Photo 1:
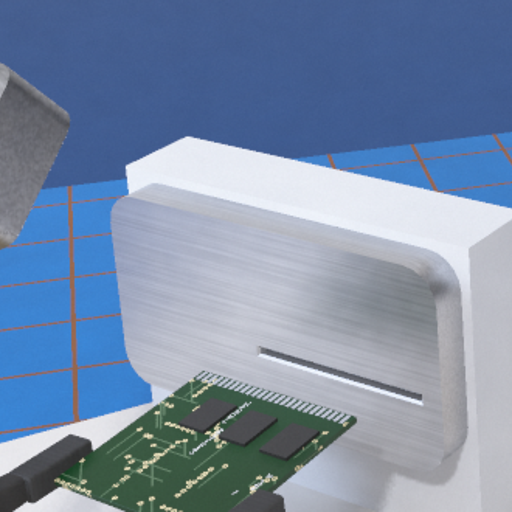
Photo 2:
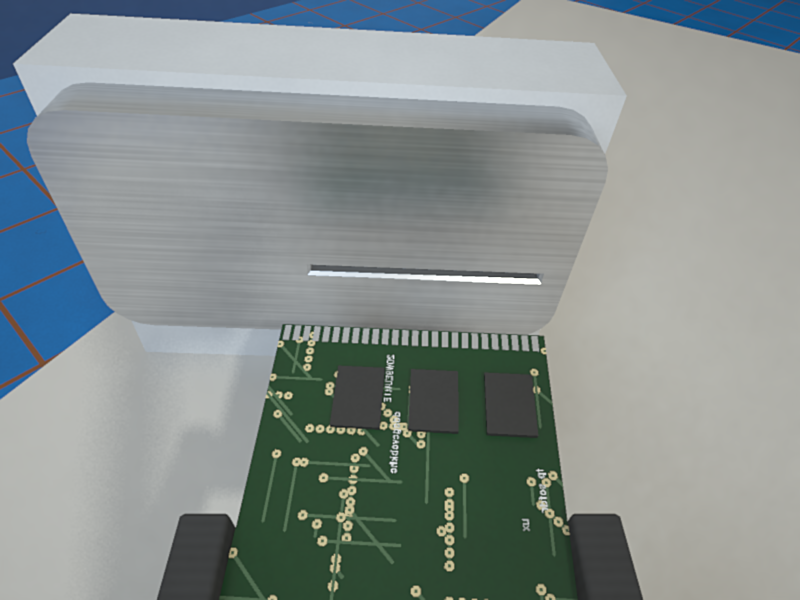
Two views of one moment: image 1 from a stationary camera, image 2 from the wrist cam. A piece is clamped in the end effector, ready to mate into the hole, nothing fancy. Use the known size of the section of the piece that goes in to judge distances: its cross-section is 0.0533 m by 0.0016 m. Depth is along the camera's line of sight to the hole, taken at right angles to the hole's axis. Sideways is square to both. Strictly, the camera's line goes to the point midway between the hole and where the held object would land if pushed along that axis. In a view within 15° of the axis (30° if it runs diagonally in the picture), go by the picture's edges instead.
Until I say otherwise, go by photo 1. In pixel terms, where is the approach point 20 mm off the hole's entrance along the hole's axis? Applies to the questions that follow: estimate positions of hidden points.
(289, 408)
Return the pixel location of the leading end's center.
(278, 395)
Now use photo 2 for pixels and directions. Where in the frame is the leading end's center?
(412, 331)
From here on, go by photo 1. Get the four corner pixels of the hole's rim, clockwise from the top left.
(259, 348), (419, 395), (419, 402), (260, 354)
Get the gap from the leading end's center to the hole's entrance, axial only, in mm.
19.7 mm
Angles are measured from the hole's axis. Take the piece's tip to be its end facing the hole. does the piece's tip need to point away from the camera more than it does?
yes
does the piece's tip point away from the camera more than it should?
no
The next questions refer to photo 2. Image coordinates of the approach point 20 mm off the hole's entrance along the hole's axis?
(428, 340)
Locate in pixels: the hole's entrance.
(425, 274)
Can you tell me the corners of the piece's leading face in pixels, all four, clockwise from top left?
(285, 323), (540, 334), (539, 339), (287, 327)
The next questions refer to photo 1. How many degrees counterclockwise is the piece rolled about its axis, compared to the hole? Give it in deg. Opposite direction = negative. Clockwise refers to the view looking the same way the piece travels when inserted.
3.1
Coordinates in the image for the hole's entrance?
(337, 374)
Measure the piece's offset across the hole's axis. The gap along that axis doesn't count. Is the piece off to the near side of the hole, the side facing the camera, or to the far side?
far
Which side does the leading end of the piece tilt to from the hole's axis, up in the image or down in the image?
Up
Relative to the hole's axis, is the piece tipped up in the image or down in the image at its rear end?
Down
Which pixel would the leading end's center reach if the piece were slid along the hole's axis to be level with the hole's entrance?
(325, 362)
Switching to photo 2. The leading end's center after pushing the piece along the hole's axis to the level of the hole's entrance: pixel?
(410, 265)
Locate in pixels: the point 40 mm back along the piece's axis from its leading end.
(401, 537)
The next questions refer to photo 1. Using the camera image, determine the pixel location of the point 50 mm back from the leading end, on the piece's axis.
(138, 503)
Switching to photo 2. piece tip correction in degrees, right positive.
-3.5
